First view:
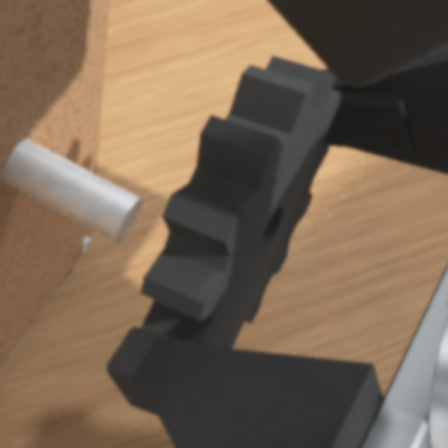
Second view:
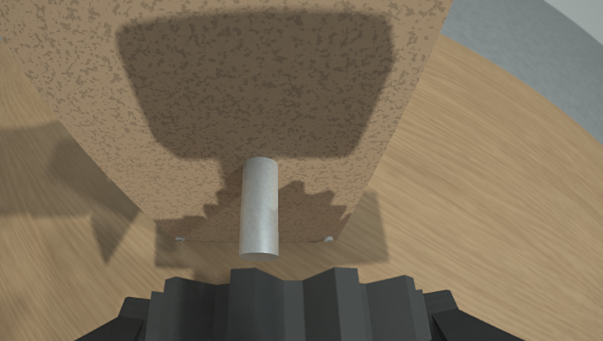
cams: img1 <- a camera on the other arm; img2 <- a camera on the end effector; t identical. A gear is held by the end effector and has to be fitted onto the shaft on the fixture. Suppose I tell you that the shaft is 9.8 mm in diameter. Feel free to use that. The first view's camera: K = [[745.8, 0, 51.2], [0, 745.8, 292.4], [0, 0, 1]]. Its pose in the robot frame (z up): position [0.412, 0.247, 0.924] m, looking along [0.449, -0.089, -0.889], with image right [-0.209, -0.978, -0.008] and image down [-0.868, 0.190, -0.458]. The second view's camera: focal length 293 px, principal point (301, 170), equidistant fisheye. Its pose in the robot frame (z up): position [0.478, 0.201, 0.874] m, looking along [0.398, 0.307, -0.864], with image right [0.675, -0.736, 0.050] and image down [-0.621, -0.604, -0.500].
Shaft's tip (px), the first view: (129, 221)
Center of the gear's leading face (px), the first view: (216, 211)
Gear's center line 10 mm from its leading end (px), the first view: (267, 232)
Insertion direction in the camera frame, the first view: [-0.84, -0.48, 0.26]
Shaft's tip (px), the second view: (258, 257)
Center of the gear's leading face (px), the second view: (287, 311)
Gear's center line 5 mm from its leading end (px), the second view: (288, 334)
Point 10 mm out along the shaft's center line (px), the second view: (258, 297)
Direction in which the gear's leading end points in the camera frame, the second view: [-0.04, -0.77, 0.63]
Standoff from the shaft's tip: 13.9 mm
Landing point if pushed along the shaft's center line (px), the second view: (285, 250)
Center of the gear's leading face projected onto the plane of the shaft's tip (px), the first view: (150, 178)
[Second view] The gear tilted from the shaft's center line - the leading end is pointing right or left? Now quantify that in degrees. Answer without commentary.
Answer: Right, 0.6°
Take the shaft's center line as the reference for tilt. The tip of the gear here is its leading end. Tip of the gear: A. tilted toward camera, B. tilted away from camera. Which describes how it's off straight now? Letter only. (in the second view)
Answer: B
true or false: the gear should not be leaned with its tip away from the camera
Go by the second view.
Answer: true
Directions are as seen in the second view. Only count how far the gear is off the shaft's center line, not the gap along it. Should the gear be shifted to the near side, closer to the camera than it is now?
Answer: No
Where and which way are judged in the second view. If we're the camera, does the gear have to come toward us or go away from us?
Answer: away from us
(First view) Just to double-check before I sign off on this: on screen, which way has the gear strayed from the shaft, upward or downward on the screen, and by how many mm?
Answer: Upward, 9.0 mm
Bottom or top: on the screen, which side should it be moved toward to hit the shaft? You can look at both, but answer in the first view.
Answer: bottom
